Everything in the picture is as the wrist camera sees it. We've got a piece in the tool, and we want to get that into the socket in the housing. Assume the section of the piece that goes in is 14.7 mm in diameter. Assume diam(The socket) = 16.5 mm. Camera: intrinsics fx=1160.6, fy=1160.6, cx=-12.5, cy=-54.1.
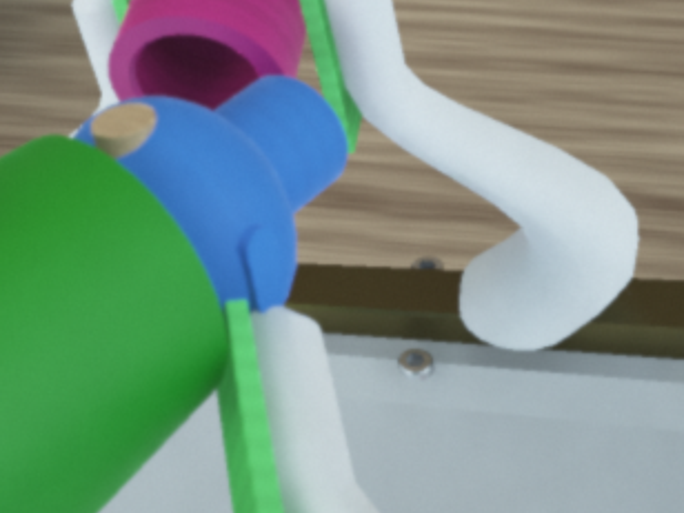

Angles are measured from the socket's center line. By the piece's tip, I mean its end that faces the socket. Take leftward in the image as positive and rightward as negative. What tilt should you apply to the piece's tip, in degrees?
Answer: 30°

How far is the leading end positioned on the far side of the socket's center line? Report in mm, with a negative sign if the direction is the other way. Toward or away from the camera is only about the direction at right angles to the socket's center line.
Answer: -2.8

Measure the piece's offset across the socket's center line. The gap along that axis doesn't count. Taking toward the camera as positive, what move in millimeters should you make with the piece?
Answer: -2.8 mm

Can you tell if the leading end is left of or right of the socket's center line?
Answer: Right
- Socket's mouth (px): (196, 85)
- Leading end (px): (298, 127)
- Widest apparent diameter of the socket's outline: 131 px
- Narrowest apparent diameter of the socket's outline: 88 px
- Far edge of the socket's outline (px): (187, 127)
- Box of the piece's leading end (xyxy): [252, 75, 347, 178]
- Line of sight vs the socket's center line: 47°
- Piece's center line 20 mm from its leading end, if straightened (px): (270, 260)
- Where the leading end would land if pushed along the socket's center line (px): (304, 99)
